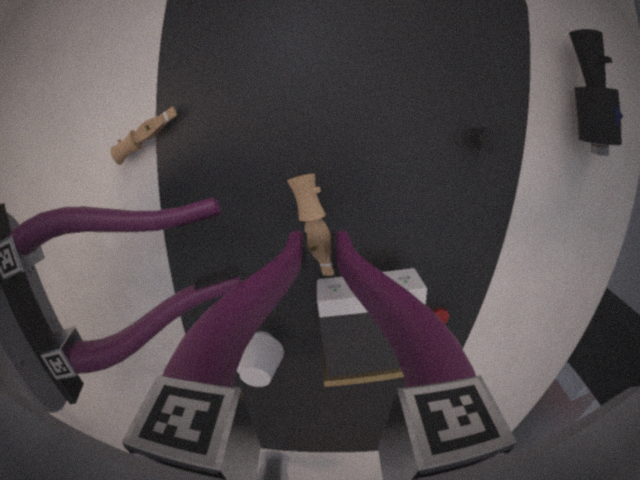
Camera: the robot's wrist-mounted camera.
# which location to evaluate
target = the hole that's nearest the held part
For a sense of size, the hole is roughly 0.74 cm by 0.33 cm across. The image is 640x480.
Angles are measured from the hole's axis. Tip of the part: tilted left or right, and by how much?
Right by 8°
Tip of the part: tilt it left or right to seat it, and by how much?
Left by 8°
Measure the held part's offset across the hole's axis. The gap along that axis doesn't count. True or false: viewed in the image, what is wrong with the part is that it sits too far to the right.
False
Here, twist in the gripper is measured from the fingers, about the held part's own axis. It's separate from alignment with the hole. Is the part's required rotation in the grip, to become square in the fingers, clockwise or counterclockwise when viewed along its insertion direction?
Counterclockwise
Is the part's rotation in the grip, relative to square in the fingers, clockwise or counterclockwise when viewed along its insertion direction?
Clockwise
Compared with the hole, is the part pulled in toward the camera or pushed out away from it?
Pulled in
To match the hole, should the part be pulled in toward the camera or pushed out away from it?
Pushed out
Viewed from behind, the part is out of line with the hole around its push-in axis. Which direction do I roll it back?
Counterclockwise
